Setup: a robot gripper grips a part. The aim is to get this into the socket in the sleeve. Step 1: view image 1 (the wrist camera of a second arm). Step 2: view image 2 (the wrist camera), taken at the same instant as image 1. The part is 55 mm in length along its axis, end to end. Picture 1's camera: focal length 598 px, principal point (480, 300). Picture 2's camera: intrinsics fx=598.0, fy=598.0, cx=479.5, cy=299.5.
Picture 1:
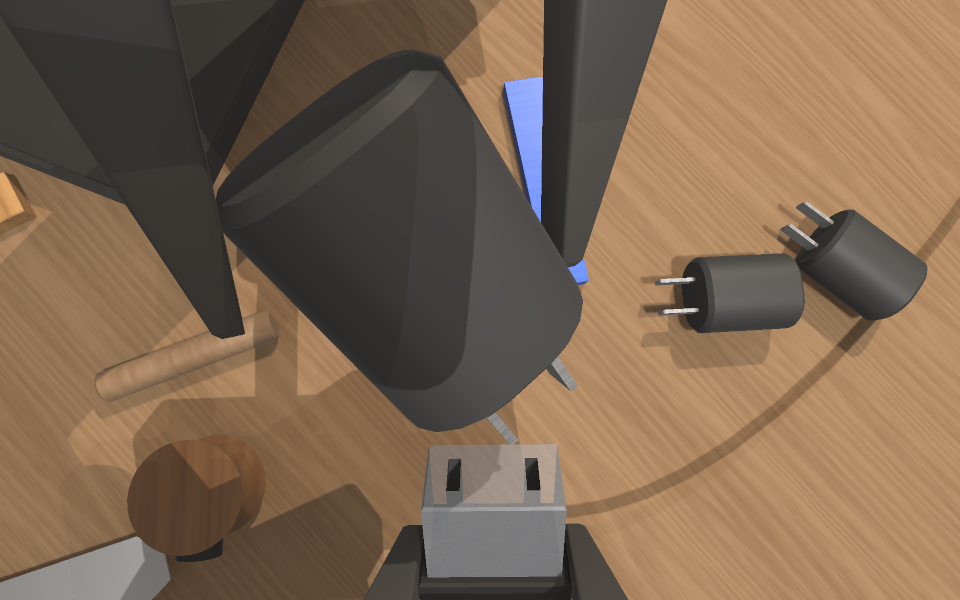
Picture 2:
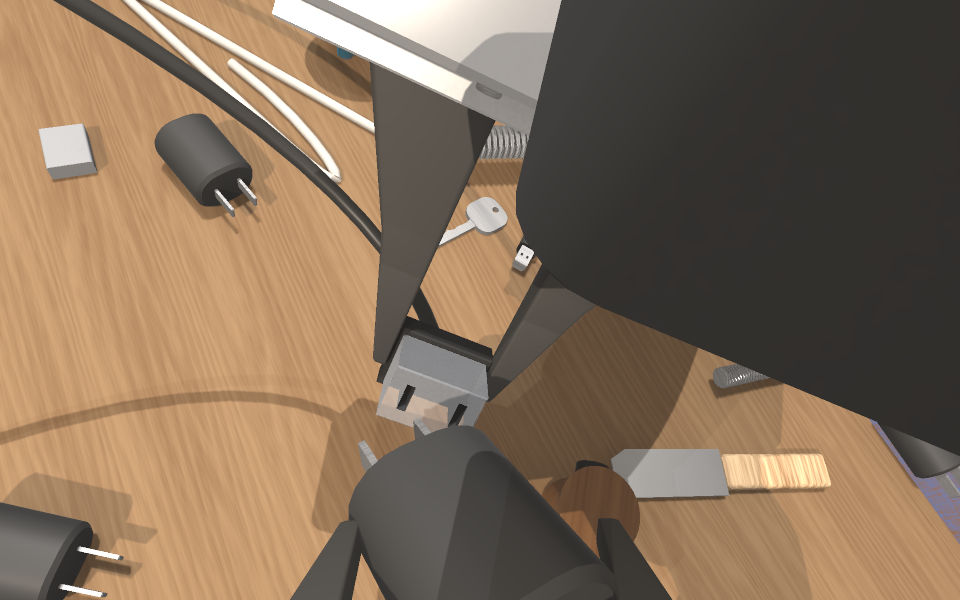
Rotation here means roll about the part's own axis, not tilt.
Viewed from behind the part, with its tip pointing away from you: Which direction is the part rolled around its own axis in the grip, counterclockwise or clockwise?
counterclockwise
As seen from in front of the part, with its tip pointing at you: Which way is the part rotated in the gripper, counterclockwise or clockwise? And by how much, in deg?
clockwise, 2 degrees
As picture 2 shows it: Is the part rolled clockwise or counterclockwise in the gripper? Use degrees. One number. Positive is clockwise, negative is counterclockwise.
-2
